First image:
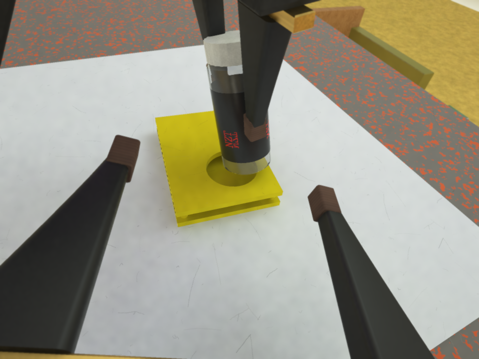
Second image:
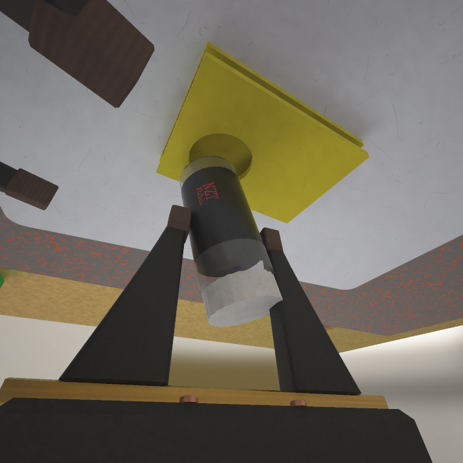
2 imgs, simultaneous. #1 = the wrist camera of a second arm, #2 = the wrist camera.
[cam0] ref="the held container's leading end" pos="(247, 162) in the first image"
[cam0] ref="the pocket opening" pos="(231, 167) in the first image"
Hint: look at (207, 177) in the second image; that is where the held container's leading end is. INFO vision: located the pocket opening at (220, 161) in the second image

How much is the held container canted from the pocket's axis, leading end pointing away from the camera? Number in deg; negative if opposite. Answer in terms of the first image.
-10
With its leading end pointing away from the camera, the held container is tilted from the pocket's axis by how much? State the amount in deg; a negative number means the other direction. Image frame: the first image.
-10
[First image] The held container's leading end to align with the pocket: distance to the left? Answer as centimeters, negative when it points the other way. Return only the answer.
+1.11
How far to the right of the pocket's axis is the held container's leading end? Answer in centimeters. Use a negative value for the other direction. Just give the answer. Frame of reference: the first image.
+1.11
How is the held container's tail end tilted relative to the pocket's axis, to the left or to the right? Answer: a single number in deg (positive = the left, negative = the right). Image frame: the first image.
+11
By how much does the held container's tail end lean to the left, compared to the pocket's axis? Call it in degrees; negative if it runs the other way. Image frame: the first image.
+11
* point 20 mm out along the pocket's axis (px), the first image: (233, 147)
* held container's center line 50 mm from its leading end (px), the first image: (239, 98)
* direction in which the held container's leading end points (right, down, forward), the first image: [0.11, 0.80, 0.59]
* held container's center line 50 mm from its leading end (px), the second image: (226, 242)
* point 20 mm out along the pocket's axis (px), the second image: (219, 184)
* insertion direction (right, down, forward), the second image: [0.02, -0.81, 0.58]
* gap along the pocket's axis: 0.63 cm
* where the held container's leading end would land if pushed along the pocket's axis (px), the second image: (208, 170)
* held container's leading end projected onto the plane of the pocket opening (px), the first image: (246, 168)
